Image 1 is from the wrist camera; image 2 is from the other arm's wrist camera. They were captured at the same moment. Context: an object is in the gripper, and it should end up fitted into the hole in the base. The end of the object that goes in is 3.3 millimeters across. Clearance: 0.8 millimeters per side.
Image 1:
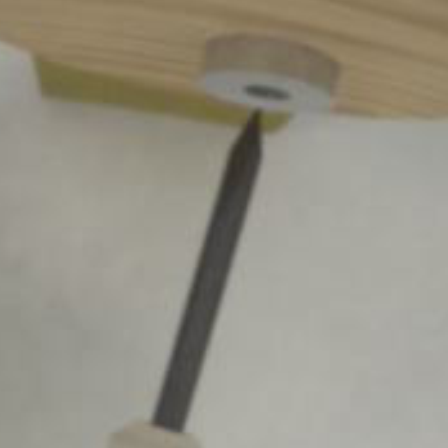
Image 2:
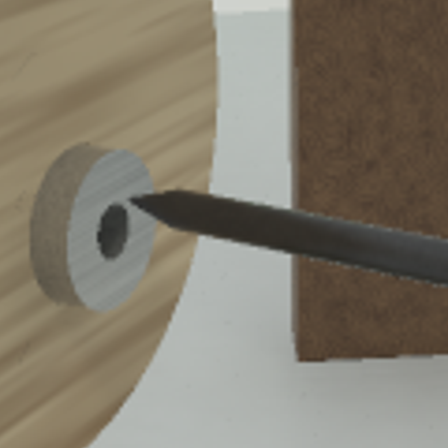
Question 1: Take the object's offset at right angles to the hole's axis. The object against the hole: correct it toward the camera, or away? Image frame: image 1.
away

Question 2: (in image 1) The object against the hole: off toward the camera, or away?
toward the camera

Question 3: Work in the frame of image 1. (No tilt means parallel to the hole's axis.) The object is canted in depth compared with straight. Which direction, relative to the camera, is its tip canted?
Away from the camera

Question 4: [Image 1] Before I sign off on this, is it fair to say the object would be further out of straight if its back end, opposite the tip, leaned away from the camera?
No

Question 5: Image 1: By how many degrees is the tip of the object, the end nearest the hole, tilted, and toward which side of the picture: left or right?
7° to the right

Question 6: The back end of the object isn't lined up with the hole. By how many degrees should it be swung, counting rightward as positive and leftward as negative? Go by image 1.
+7°

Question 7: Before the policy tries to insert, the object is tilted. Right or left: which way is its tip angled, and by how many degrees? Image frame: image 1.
Right, 7 degrees
